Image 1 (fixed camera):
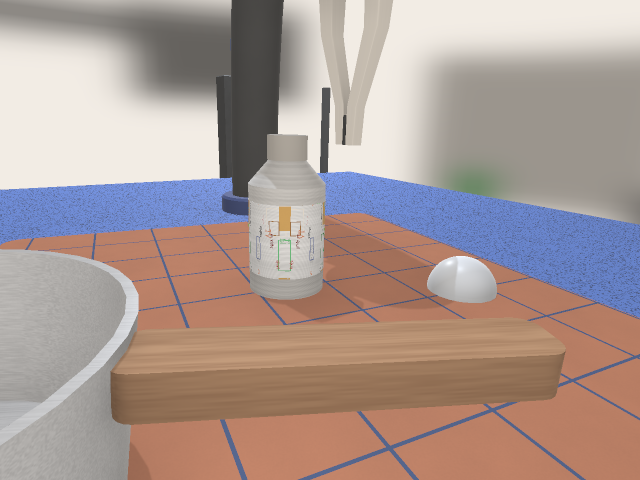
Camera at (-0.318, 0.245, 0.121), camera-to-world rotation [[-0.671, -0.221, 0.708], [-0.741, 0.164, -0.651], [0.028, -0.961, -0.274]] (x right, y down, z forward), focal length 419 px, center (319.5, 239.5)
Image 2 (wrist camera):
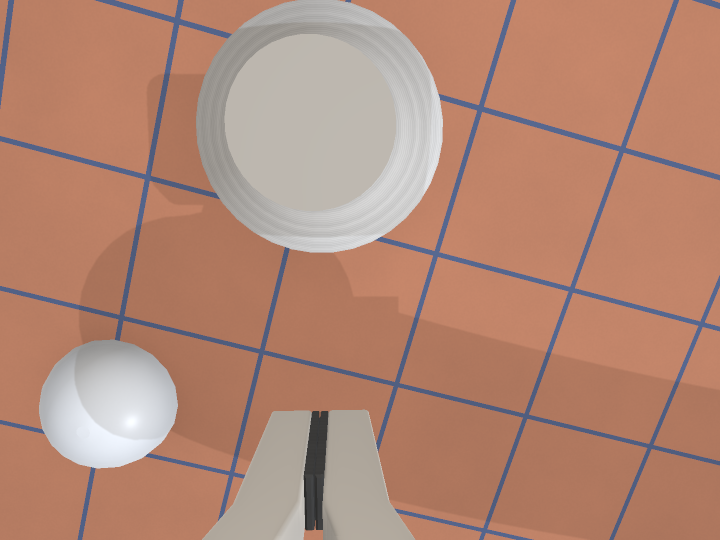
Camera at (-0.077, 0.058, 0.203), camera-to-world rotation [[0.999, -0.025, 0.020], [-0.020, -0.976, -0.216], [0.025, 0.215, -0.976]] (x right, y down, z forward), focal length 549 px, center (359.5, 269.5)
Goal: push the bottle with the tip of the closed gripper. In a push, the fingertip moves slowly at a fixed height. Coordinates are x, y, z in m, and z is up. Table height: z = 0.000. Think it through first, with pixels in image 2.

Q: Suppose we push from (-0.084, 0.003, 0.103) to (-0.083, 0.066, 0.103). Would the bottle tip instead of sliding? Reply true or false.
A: Center of mass: (325, 135)
Path: (320, 433) to (313, 105)
The push is 0.103 m up, and the edge of the base is 0.027 m past the center of mass.
Tipping takes table friction over about 0.3, and most tables have more.
Answer: true
